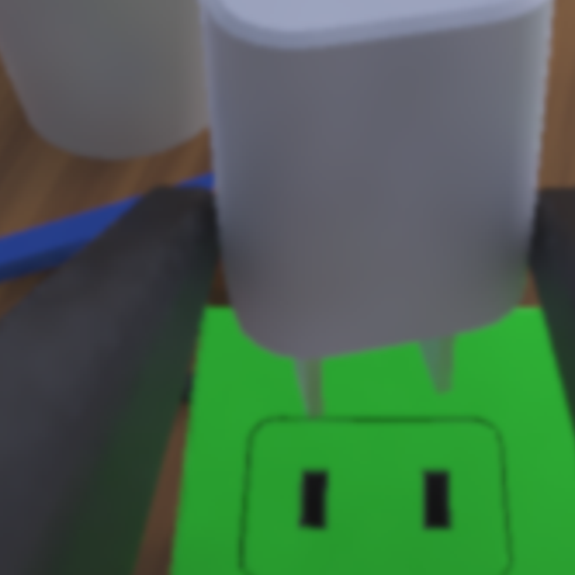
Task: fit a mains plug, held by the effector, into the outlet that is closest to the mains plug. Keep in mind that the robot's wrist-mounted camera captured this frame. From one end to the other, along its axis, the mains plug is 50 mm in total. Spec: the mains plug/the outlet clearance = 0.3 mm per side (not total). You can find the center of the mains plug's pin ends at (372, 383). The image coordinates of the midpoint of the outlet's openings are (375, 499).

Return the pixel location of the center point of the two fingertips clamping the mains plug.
(373, 225)
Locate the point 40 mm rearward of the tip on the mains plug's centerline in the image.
(373, 57)
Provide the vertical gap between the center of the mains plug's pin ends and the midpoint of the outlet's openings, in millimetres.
14.8 mm
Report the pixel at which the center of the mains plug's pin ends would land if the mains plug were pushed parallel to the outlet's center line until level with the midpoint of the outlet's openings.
(372, 469)
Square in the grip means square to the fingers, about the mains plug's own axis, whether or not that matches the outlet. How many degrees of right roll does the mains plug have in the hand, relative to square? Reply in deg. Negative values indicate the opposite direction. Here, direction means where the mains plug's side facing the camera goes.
14.0
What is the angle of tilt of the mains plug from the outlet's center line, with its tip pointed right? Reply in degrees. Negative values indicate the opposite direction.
0.0
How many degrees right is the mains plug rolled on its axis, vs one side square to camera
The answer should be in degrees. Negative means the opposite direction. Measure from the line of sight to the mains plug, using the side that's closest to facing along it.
13.9
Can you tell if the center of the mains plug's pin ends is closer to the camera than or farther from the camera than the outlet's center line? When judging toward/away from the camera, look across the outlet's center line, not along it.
Farther
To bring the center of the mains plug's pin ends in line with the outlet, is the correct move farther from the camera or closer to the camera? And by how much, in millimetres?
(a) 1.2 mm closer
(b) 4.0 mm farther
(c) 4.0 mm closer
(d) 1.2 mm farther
c
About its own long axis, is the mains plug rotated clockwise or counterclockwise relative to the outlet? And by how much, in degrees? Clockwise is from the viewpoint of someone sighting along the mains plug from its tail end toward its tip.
Counterclockwise, 14.0 degrees
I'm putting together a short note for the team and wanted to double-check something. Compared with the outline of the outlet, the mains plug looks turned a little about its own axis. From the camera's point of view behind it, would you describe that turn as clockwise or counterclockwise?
Counterclockwise
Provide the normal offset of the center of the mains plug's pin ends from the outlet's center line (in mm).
4.0 mm
